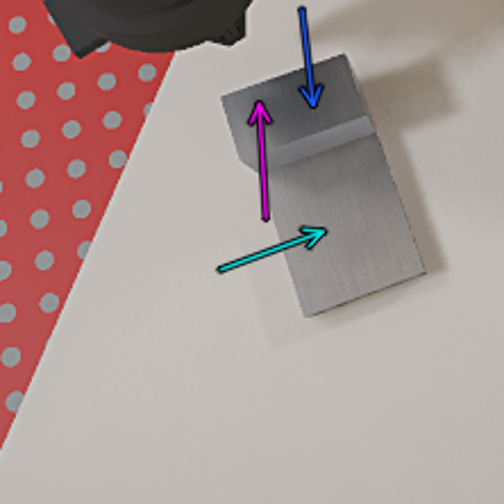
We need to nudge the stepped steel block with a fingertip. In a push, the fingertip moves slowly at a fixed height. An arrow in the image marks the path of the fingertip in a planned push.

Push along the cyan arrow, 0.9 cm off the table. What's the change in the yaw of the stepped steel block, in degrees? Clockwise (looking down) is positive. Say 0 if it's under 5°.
-22
